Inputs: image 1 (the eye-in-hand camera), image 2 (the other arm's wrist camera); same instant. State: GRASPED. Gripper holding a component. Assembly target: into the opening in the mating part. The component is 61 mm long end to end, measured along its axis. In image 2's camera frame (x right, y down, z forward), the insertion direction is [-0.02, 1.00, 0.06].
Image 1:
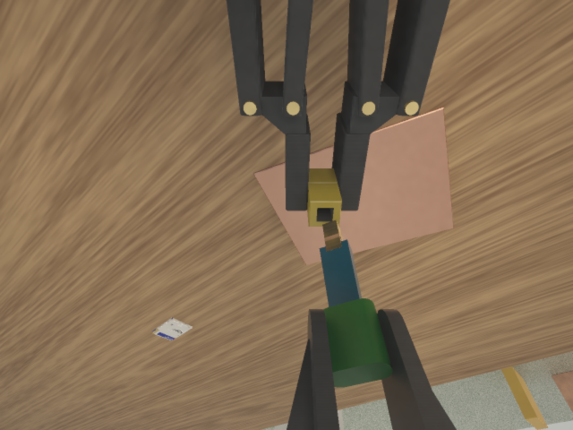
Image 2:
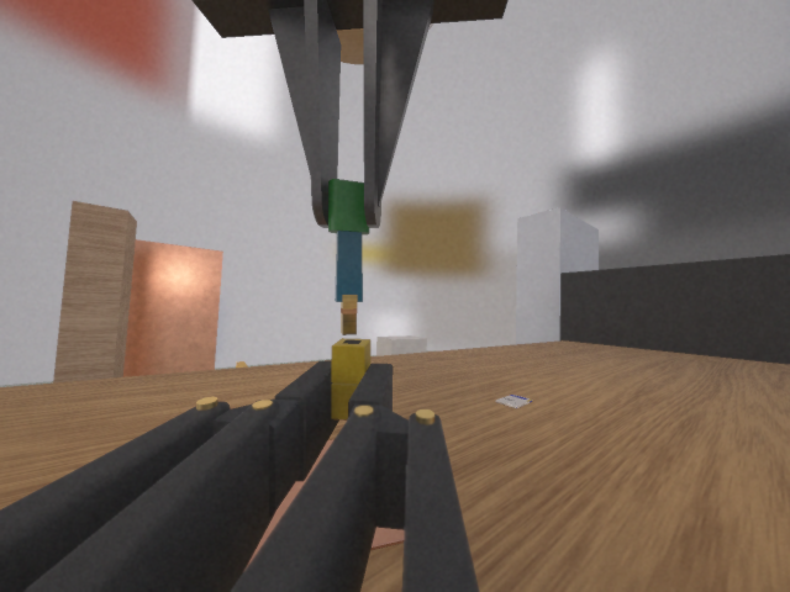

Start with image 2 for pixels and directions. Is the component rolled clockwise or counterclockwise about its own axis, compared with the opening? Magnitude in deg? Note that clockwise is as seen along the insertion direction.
24 degrees counterclockwise
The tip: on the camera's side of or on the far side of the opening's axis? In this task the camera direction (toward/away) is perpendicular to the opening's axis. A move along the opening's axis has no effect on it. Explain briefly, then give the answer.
Image 2: tip at [348, 333], opening at [352, 341]
Image 1: tip at [331, 227], opening at [325, 214]
Let g be the gap along the axis, d the offset away from image 2's camera, and s the offset to the right in image 2
s ≈ -1.5 mm
In image 2 it looks 3.4 mm out along the axis: 0.97 g + 0.23 d = 3.4
In image 1 it looks 5.4 mm out along the axis: 0.58 g + 0.81 d + 0.04 s = 5.4
Solving: g = 2.3 mm, d = 5.1 mm
So: far side
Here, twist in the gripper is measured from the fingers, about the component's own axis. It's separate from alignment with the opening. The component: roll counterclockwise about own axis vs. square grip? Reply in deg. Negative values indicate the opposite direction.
+24
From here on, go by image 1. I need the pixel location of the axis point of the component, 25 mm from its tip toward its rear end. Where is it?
[339, 271]
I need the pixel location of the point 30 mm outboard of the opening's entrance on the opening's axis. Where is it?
[333, 267]
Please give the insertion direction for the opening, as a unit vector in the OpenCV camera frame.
[0.00, -0.58, 0.81]
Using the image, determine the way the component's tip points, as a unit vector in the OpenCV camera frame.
[0.00, -0.58, 0.81]
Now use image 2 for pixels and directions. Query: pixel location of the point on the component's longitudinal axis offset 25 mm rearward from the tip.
[348, 273]
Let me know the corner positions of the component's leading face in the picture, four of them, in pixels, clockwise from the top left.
[340, 332], [354, 332], [356, 334], [342, 335]
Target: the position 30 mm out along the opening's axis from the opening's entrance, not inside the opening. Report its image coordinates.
[352, 266]
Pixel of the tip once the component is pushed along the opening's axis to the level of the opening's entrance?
[348, 339]
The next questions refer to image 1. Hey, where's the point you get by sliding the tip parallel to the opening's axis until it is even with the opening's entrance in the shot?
[330, 223]
